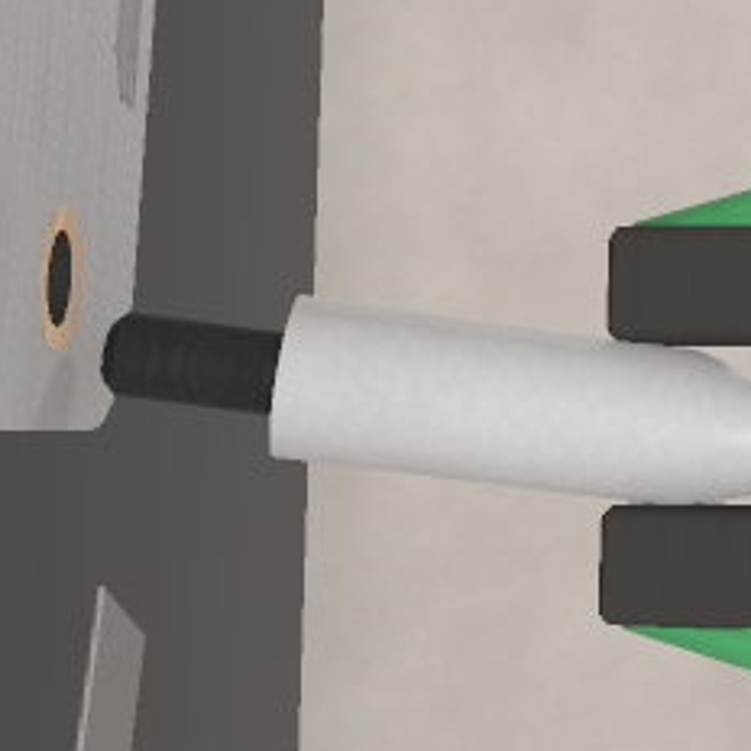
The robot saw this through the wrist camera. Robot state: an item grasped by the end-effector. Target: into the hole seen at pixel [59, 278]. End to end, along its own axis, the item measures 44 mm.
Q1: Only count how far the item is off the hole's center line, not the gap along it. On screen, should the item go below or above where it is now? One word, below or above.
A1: above
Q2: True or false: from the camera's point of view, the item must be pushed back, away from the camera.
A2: False
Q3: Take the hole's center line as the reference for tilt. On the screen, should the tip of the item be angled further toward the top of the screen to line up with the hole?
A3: No
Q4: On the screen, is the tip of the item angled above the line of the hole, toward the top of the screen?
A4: Yes
